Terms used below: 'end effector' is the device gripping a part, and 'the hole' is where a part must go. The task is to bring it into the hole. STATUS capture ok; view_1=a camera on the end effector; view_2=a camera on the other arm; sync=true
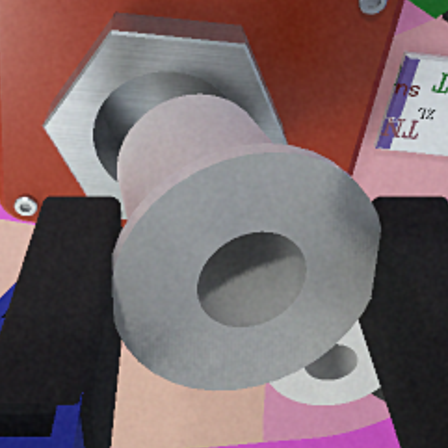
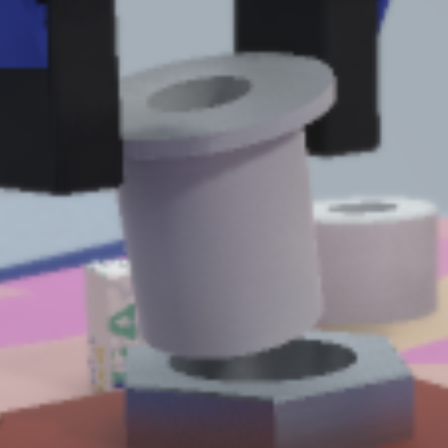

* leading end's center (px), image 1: (192, 165)
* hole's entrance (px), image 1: (167, 139)
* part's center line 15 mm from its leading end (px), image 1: (221, 221)
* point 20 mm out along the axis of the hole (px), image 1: (163, 225)
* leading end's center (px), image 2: (230, 315)
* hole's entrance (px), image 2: (261, 358)
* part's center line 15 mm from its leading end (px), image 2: (213, 193)
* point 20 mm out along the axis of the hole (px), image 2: (256, 187)
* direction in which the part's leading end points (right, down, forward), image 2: [0.18, 0.89, 0.42]
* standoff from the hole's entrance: 6 mm
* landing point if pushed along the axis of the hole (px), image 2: (231, 362)
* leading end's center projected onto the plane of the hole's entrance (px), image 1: (191, 144)
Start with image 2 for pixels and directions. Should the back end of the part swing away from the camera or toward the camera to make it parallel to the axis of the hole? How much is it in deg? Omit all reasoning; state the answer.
13° away
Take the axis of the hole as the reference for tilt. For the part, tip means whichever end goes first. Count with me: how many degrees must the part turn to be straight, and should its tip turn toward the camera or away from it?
13 degrees, toward the camera.
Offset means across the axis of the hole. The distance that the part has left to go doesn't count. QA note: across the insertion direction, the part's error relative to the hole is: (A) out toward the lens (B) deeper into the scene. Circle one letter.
A
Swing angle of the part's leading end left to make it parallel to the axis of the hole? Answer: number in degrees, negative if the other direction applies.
5
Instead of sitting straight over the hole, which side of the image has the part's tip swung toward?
Right
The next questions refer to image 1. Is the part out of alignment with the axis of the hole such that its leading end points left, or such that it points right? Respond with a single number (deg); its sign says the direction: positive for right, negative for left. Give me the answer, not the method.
-12
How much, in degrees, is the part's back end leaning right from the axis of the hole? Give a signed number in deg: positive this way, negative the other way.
12
